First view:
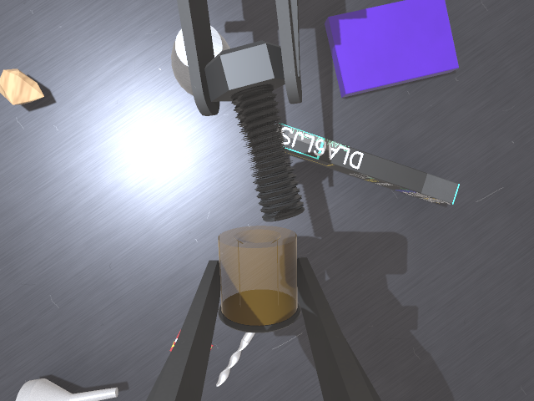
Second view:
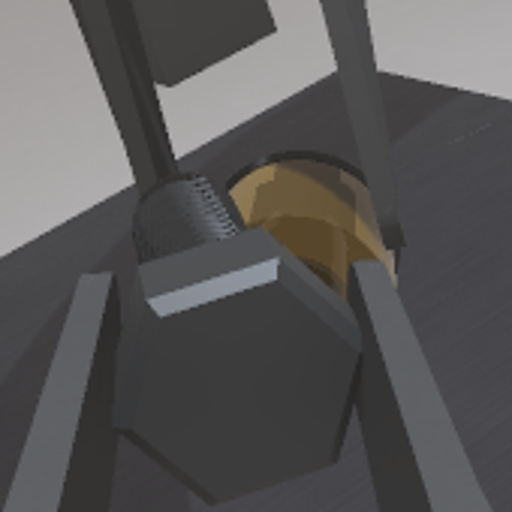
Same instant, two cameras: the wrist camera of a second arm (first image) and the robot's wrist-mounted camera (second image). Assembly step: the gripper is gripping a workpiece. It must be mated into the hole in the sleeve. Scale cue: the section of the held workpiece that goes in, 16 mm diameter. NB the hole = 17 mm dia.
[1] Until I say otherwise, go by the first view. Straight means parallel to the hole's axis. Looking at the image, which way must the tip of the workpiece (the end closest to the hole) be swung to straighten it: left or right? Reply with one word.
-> left
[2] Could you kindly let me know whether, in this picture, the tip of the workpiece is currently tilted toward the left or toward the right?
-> The tip is tilted toward the right.
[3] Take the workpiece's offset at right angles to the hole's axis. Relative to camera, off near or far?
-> Near
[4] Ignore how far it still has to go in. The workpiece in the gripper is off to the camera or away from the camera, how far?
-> To the camera, 22.8 mm.
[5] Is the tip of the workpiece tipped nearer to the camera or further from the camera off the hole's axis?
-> nearer
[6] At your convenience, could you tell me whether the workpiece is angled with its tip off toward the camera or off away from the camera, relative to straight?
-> Toward
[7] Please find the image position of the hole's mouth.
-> (257, 235)
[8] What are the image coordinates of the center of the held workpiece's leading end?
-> (284, 215)
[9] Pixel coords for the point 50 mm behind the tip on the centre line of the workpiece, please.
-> (247, 74)
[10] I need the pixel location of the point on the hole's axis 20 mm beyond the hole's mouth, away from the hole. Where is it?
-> (256, 189)
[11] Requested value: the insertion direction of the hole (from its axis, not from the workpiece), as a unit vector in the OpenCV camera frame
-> [0.02, 0.98, 0.19]
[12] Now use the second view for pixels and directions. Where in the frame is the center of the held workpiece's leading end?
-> (184, 222)
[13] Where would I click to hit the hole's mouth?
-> (292, 316)
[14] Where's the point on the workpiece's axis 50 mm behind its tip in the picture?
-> (237, 365)
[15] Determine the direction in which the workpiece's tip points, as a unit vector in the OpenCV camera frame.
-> [-0.17, -0.20, 0.96]
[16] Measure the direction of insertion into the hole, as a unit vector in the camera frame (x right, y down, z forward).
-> [0.07, -0.20, 0.98]
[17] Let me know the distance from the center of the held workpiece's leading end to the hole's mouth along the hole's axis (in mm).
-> 13.9 mm
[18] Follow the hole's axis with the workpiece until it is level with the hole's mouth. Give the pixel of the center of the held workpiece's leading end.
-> (195, 193)
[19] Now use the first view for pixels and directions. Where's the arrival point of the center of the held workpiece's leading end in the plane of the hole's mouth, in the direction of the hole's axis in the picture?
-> (284, 252)
